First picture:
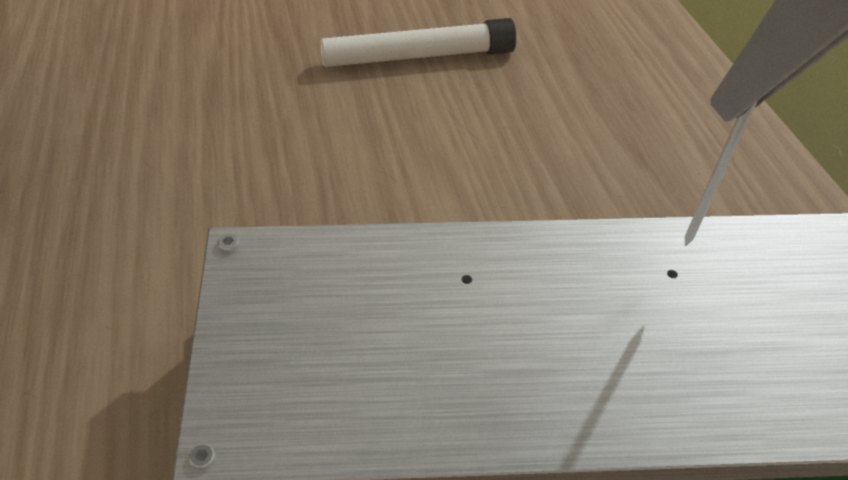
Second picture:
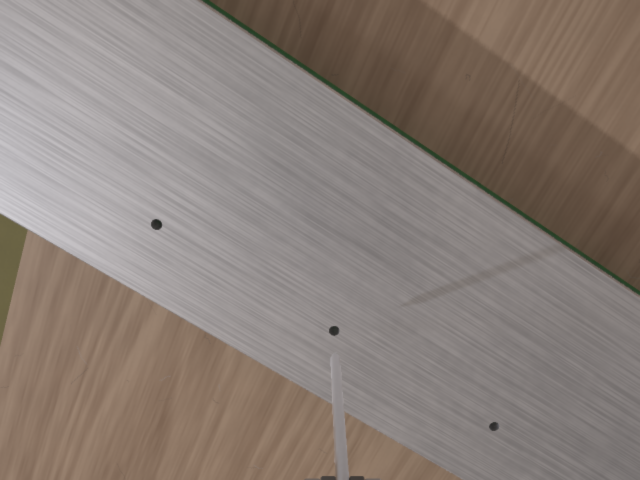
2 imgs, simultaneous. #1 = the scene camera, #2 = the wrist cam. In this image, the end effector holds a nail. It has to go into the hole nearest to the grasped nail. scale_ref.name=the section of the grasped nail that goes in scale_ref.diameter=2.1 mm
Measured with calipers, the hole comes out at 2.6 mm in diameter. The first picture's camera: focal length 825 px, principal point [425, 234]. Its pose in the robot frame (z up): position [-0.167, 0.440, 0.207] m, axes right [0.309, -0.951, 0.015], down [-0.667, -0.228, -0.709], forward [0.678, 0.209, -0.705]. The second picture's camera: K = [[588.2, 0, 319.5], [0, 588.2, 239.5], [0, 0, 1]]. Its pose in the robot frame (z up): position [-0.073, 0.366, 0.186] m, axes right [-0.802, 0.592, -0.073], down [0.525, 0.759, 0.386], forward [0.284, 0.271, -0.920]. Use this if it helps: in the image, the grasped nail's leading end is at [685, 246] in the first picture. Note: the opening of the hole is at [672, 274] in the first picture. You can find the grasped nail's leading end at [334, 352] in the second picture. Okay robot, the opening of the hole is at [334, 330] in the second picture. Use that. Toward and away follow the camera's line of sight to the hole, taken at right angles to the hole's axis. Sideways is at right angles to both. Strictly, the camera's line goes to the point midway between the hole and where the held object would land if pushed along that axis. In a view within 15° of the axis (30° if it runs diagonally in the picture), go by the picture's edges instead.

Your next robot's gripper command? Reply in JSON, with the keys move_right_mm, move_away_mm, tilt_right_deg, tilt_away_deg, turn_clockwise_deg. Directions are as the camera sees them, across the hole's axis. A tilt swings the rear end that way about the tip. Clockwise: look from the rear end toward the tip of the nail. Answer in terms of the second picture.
{"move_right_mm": 0.1, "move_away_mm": 0.0, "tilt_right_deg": 0, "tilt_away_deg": 0, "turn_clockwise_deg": 0}
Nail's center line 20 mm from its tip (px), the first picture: [711, 187]
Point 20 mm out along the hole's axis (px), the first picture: [696, 221]
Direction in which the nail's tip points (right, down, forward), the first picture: [-0.02, 0.61, 0.79]
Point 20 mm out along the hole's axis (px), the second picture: [336, 372]
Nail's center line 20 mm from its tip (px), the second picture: [337, 401]
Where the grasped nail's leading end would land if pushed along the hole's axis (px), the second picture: [333, 330]
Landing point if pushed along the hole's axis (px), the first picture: [672, 273]
